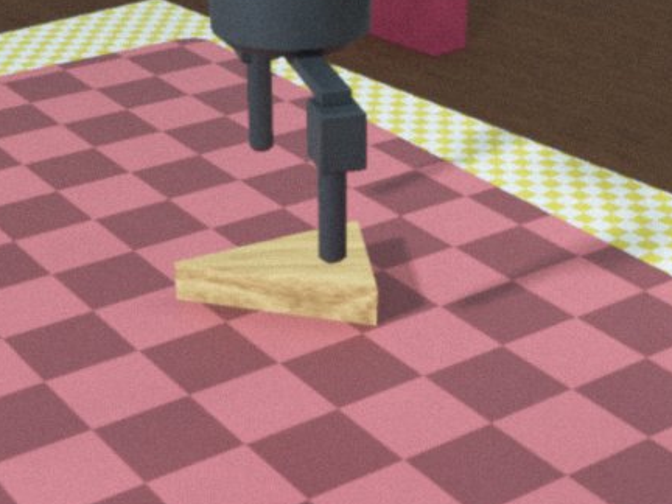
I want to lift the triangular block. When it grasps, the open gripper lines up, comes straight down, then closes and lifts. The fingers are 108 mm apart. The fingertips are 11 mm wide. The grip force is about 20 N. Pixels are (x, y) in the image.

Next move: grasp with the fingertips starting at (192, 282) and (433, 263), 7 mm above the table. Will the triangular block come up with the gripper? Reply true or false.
false
